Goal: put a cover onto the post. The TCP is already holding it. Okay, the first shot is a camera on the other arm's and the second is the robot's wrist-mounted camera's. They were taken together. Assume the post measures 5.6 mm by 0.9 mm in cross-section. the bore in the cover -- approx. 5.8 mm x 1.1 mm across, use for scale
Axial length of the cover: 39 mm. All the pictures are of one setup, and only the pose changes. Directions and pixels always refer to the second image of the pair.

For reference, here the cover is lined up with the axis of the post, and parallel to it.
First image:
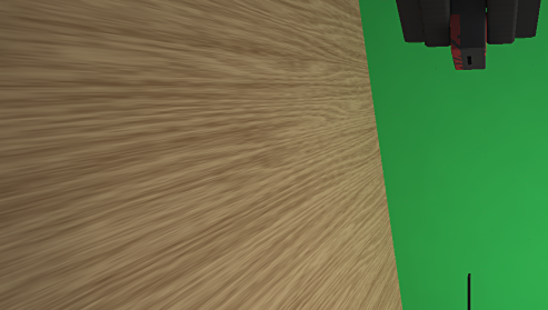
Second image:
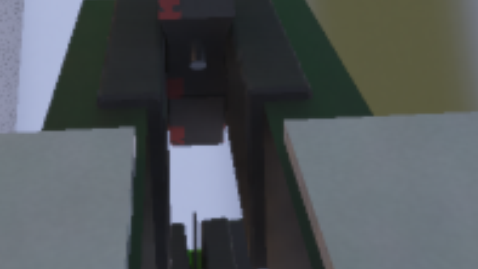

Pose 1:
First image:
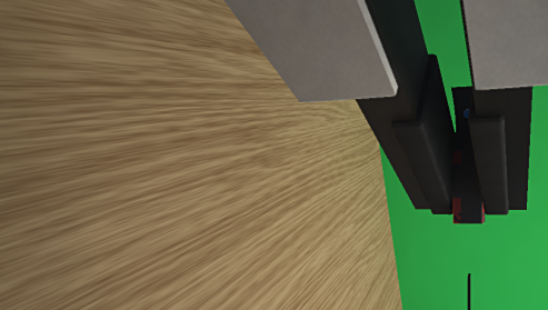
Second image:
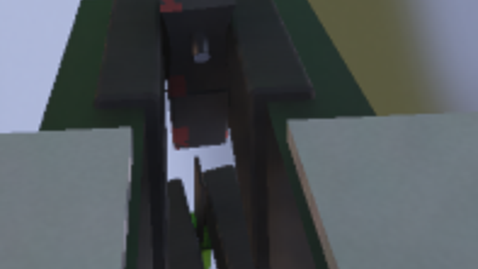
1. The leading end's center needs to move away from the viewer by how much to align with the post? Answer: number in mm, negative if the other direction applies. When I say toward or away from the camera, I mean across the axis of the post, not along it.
-4
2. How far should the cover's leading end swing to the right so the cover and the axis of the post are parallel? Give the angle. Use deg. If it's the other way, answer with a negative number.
0
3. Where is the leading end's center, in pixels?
(195, 109)
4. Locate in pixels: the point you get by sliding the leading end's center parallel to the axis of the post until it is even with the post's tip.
(195, 148)
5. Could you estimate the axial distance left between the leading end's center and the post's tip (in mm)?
17
